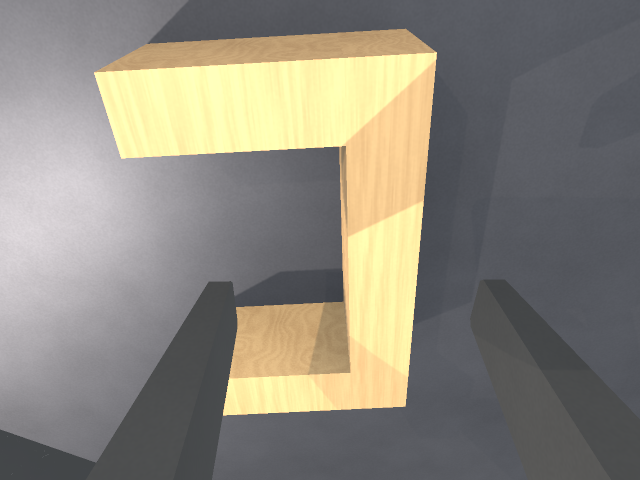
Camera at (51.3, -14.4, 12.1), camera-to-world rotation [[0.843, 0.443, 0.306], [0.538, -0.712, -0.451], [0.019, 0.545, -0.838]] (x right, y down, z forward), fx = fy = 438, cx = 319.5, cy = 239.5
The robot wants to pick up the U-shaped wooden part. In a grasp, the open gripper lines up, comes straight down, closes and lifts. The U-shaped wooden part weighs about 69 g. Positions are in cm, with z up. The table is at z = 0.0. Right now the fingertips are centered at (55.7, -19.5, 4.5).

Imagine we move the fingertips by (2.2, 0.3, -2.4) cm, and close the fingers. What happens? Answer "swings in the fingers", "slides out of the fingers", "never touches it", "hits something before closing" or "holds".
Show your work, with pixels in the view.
Open fingertips: (321, 269) and (511, 268)
Their height above the table: 2.0 cm
Way in: clear.
The fingers overlap it by 1.2 cm from their tips.
Width at the pads: 1.7 cm
Once gripped, the pads press on it head-on.
Weight: about 69 g
Center of mass: (321, 245), 1.7 cm horizontally from the middle of where it's gripped
The pads can hold that.
Answer: holds
